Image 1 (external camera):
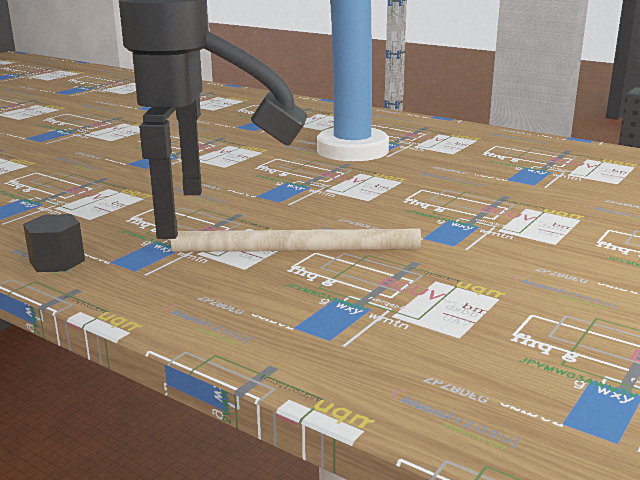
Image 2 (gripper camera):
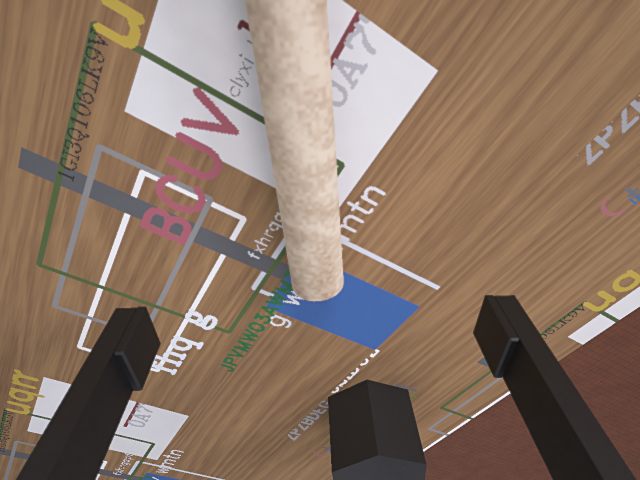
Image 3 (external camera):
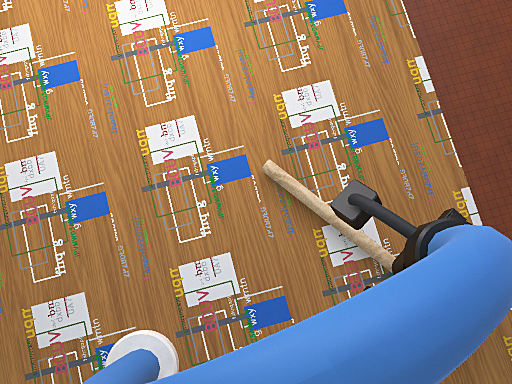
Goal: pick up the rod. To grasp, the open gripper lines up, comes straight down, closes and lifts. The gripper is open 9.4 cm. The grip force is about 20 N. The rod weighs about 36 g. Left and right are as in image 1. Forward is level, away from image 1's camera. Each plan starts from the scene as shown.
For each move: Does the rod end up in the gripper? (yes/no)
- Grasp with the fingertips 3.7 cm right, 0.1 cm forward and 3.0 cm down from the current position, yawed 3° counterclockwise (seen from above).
yes
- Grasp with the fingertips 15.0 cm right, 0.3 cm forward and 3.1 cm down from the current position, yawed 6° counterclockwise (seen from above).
yes
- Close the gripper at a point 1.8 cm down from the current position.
no
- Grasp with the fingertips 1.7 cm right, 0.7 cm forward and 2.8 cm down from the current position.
yes
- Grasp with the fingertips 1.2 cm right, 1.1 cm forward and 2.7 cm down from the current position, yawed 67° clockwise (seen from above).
no
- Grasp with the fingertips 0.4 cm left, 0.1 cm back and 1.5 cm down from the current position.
no
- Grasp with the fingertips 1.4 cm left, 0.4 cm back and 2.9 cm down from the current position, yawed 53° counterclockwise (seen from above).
no
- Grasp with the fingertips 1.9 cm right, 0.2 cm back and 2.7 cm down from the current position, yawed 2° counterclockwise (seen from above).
yes
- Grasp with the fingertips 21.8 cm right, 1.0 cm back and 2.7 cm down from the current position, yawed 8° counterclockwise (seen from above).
no
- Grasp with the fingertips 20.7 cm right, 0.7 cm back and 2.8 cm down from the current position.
yes
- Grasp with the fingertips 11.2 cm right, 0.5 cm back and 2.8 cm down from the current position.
yes
